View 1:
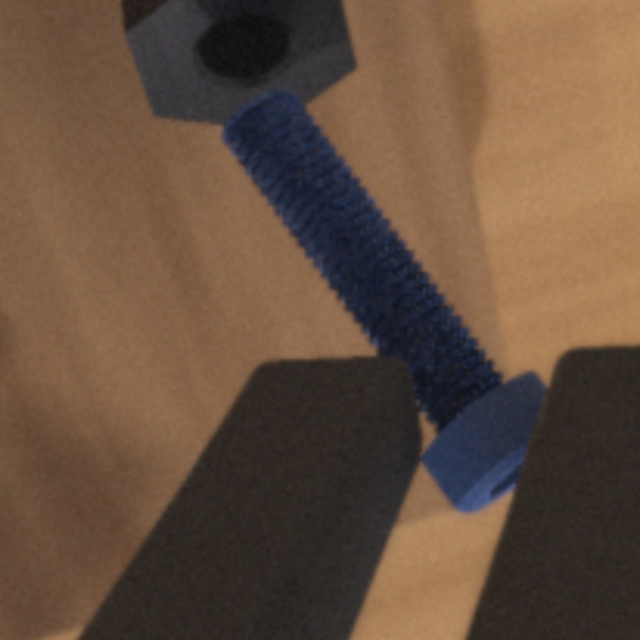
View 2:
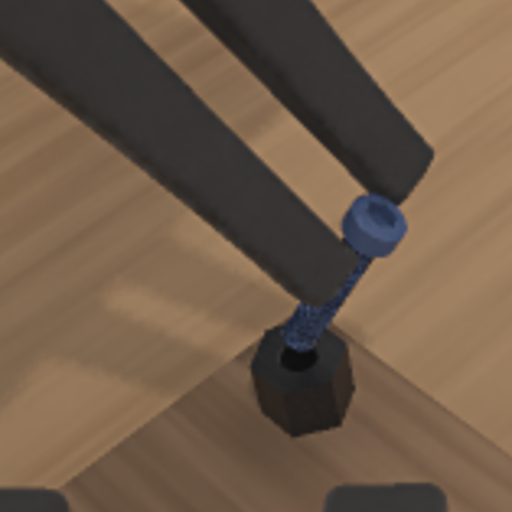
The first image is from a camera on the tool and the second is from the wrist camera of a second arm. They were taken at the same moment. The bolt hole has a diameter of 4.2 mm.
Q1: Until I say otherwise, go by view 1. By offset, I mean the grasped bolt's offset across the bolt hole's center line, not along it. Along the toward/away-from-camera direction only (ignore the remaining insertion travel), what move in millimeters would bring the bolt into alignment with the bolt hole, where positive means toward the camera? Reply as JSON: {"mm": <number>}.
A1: {"mm": 0.7}
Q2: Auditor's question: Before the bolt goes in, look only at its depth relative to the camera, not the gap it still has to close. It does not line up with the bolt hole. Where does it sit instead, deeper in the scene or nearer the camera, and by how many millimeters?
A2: Deeper in the scene, 0.7 mm
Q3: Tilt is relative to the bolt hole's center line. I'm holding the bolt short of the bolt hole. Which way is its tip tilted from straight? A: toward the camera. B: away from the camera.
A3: A
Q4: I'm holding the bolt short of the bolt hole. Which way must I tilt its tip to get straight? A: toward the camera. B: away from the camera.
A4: B
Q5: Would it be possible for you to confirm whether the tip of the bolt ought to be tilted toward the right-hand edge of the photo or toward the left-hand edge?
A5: It ought to be tilted toward the right-hand edge.
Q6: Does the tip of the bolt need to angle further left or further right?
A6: Further right
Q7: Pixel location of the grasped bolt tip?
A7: (257, 114)
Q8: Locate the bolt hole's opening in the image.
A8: (245, 51)
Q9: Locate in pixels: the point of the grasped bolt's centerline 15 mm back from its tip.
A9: (439, 362)
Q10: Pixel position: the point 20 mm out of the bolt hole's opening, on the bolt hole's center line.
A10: (299, 380)
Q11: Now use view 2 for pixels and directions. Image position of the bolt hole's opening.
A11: (298, 355)
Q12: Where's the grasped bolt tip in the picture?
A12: (298, 337)
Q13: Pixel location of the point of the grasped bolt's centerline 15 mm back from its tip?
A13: (355, 253)
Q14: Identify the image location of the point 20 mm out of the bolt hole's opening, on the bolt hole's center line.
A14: (272, 229)
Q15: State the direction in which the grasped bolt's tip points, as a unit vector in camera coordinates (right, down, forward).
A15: [-0.48, 0.66, 0.57]
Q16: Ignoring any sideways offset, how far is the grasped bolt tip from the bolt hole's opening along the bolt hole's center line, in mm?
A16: 3.7 mm
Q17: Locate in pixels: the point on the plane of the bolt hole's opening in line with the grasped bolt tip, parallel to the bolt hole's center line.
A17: (302, 358)
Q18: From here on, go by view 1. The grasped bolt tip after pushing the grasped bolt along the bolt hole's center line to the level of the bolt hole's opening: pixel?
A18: (248, 62)
